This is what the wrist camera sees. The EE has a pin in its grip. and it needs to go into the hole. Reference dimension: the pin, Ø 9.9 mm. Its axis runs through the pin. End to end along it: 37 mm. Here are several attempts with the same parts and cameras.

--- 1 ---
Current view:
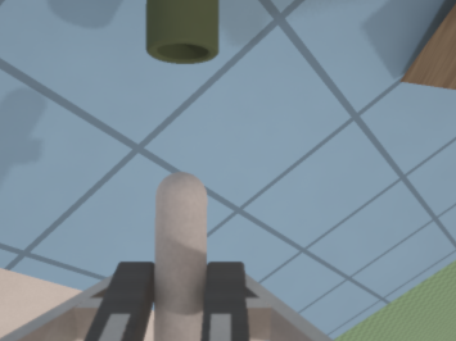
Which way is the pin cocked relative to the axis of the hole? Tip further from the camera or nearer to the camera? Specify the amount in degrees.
2 degrees further
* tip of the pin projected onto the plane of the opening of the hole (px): (181, 50)
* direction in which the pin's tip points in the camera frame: [0.00, -1.00, 0.05]

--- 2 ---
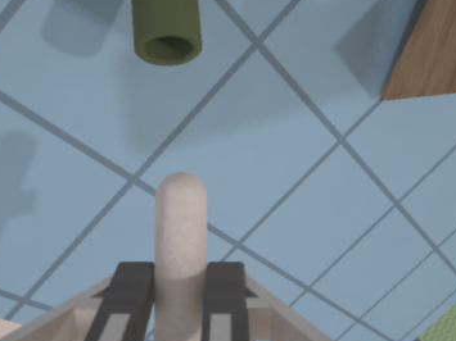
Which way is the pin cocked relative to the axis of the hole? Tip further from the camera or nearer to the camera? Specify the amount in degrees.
8 degrees nearer
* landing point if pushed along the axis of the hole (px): (171, 43)
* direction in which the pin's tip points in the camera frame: [0.00, -1.00, 0.07]

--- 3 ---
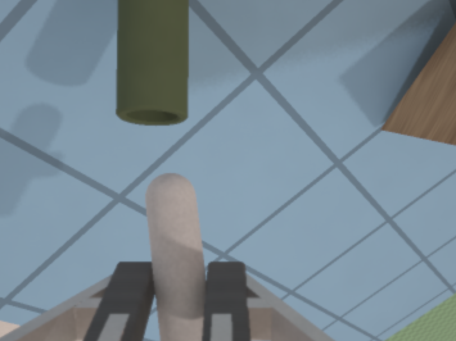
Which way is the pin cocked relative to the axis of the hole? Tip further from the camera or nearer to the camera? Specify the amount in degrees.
6 degrees further
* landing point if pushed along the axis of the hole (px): (168, 117)
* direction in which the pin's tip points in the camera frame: [-0.13, -0.98, 0.16]

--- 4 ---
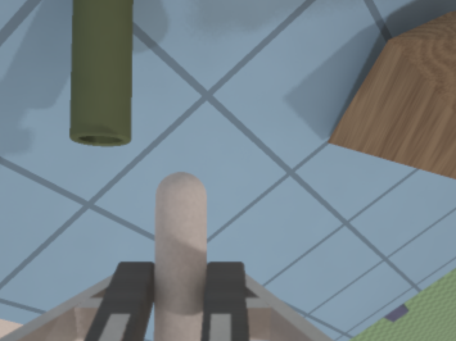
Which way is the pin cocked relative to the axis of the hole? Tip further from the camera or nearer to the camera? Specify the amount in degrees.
0 degrees
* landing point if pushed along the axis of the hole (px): (181, 117)
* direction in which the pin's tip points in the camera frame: [0.00, -1.00, 0.07]

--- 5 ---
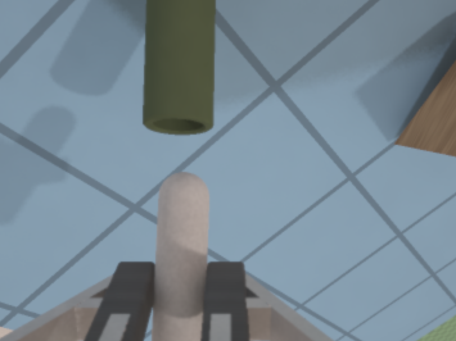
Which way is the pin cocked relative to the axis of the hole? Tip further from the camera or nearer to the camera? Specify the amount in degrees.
2 degrees further
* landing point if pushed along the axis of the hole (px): (186, 124)
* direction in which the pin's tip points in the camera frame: [0.03, -0.99, 0.14]

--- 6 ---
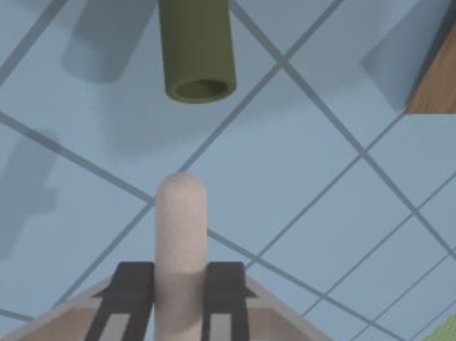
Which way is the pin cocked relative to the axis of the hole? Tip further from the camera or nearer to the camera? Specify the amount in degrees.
5 degrees nearer
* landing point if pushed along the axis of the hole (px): (174, 94)
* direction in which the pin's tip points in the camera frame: [0.00, -1.00, 0.07]

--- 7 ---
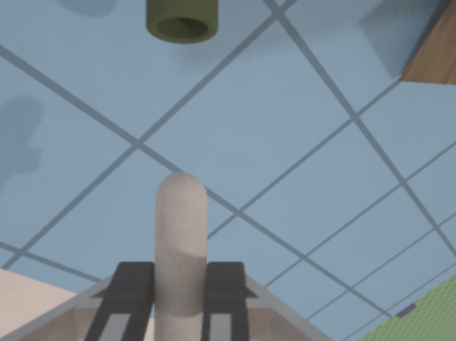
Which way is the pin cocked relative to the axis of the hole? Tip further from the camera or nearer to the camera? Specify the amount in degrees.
0 degrees
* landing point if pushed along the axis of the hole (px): (182, 30)
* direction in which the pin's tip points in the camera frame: [0.00, -1.00, 0.07]

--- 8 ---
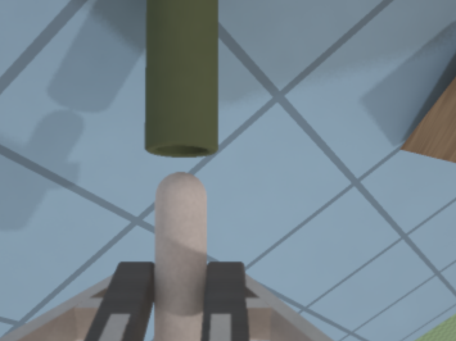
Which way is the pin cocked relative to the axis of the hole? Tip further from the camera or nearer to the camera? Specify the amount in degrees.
0 degrees
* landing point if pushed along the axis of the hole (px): (181, 151)
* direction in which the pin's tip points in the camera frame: [0.00, -1.00, 0.08]
